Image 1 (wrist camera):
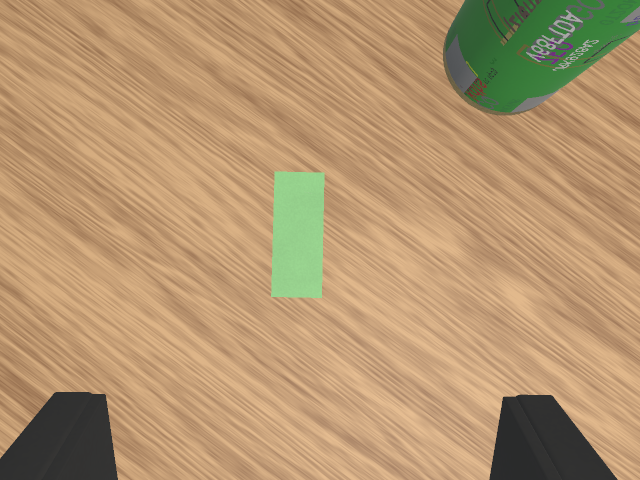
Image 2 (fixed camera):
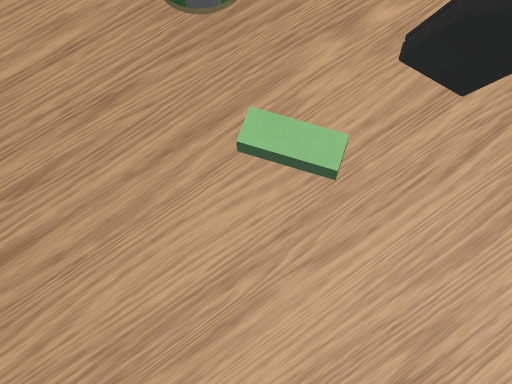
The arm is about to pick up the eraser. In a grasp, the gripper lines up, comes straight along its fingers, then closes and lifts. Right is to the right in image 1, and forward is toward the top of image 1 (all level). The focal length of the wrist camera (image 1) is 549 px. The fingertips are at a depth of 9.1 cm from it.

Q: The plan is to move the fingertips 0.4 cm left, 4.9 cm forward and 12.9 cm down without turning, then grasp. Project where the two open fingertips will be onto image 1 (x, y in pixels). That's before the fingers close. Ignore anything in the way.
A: (219, 226) and (374, 228)

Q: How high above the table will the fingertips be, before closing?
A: 0.9 cm

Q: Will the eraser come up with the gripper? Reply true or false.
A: true

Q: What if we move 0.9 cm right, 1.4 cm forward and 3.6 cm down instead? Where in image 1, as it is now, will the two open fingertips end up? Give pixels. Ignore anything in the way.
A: (207, 336) and (476, 339)

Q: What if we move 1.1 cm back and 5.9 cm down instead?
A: (189, 421) and (421, 422)

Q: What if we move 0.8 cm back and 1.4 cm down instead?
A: (139, 468) and (469, 469)
